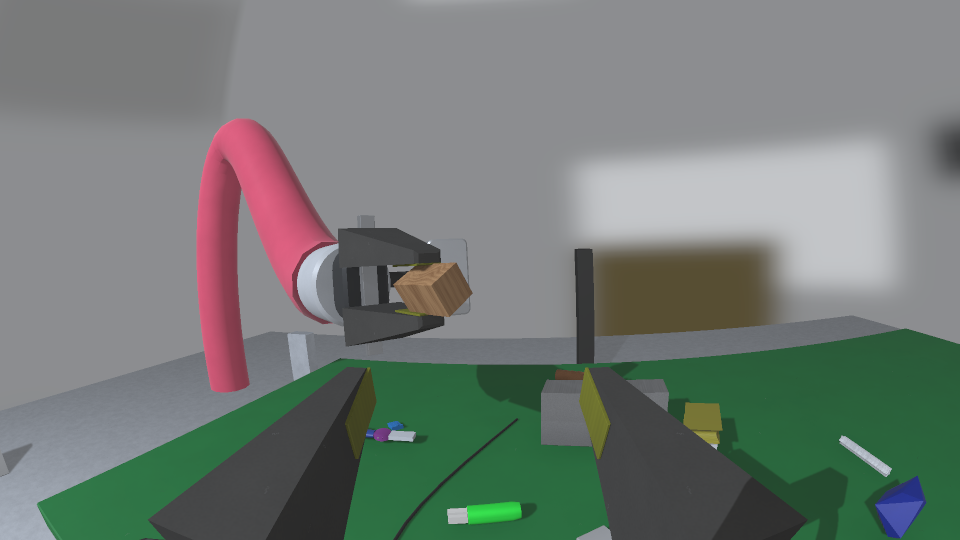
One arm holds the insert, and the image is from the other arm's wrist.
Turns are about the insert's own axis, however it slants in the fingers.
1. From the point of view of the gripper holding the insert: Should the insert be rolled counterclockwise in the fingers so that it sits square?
Yes

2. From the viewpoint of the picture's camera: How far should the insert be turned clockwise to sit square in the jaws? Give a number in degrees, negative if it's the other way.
+32
